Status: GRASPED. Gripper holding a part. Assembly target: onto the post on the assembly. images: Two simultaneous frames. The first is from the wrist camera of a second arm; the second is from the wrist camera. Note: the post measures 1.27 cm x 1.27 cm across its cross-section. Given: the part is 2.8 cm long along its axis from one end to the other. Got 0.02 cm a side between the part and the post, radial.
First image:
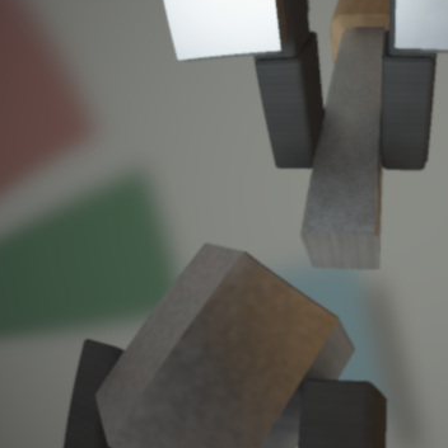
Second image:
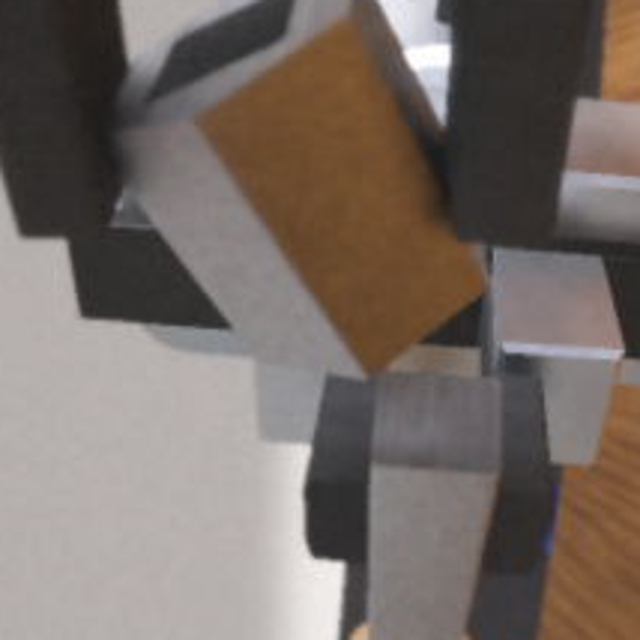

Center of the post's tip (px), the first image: (342, 253)
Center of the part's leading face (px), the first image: (280, 297)
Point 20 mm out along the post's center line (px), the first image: (332, 368)
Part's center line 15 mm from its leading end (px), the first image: (222, 382)
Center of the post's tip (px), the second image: (438, 419)
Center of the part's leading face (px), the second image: (372, 281)
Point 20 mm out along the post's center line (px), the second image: (453, 269)
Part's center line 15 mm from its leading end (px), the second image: (300, 163)
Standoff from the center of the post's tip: 11.4 mm
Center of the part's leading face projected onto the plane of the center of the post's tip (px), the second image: (371, 361)
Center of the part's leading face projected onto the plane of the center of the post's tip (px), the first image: (291, 229)
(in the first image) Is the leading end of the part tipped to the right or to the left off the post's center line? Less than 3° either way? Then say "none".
Right
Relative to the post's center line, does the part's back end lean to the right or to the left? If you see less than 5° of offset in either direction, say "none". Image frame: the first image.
Left
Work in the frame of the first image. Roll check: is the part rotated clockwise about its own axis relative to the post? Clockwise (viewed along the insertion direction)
No
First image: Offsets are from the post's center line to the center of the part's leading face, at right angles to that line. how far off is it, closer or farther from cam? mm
closer, 5.5 mm
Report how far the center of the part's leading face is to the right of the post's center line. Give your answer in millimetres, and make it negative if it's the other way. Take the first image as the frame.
-8.8
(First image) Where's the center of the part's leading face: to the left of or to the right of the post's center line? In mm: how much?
8.8 mm left
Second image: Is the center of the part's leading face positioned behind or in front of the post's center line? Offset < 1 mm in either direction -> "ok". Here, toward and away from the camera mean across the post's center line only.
Behind
